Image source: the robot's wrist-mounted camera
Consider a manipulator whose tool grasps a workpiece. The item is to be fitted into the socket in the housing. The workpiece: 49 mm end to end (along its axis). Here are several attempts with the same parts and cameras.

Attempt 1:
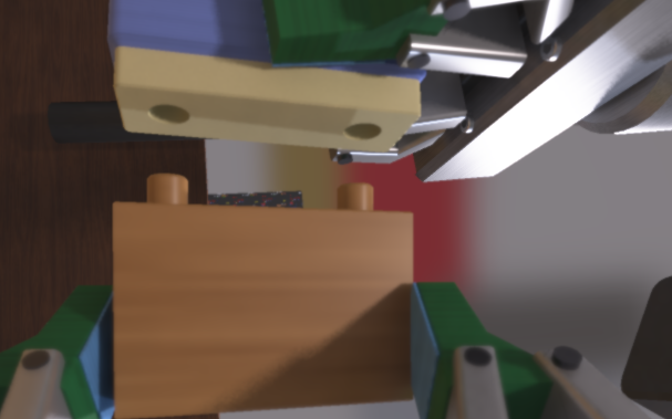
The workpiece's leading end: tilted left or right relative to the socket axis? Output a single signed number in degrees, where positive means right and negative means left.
0

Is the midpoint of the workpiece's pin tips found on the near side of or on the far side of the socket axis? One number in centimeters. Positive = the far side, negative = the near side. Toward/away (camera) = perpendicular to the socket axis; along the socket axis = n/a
0.46

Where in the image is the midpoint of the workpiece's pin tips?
[265, 181]

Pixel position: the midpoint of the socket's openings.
[269, 123]

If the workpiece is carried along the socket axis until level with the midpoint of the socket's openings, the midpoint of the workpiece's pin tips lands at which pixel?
[265, 133]

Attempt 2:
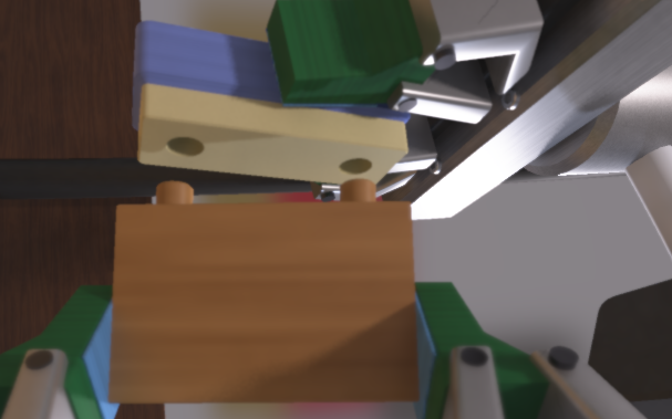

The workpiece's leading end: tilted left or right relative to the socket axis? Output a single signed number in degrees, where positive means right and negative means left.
3

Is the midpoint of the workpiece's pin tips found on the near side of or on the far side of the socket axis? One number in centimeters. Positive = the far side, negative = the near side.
-0.20

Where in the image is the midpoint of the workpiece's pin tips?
[266, 185]

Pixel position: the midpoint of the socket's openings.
[274, 157]

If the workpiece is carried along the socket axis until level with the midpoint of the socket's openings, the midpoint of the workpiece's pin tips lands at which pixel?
[264, 153]

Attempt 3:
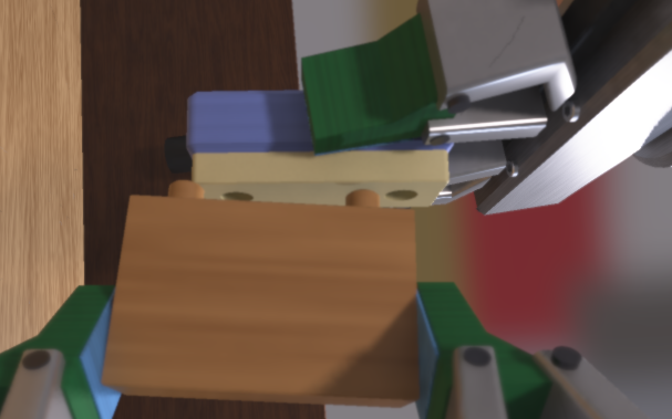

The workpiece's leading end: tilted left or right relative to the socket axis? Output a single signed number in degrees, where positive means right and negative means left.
3

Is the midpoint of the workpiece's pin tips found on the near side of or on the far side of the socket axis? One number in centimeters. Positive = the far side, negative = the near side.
-0.91

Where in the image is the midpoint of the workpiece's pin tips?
[274, 191]

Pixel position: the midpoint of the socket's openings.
[318, 196]

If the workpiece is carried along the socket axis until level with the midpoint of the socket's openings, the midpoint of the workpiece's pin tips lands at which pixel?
[274, 184]

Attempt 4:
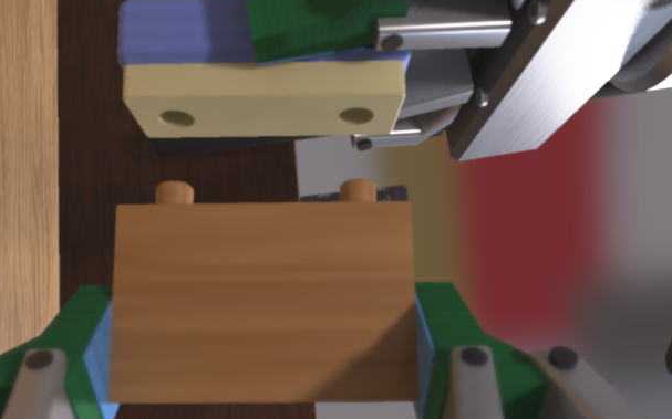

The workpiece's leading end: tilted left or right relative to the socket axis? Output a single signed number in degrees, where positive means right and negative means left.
0

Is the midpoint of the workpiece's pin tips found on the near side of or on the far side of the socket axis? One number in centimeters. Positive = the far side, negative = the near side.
0.00

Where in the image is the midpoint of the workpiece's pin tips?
[266, 185]

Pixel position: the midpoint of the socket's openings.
[266, 117]

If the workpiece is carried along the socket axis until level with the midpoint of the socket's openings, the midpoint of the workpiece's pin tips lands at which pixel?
[266, 117]
